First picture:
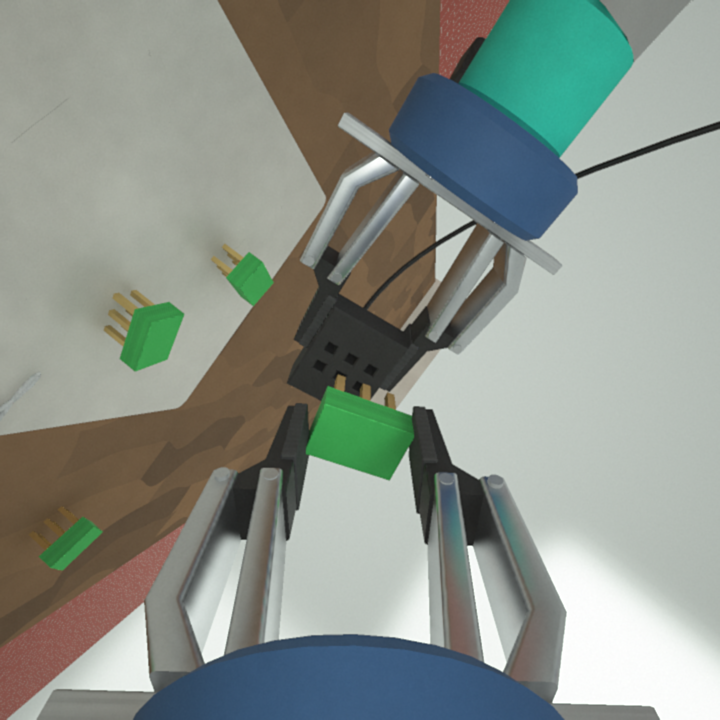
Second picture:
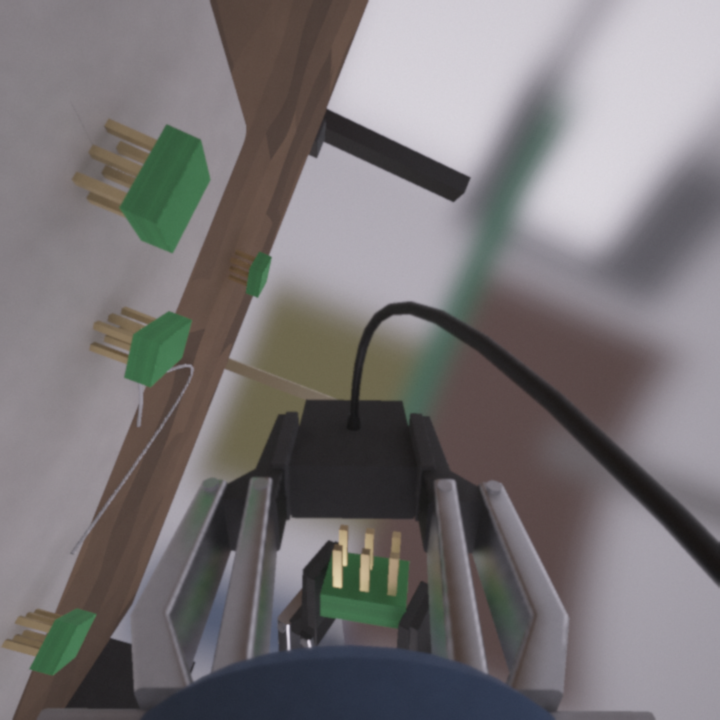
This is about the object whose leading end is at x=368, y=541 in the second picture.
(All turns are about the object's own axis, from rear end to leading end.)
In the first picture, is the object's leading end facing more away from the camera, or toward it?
away
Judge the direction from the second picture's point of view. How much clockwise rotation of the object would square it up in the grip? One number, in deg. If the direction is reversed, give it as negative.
21
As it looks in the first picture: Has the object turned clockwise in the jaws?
yes
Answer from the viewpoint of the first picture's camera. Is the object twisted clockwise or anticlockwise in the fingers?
clockwise
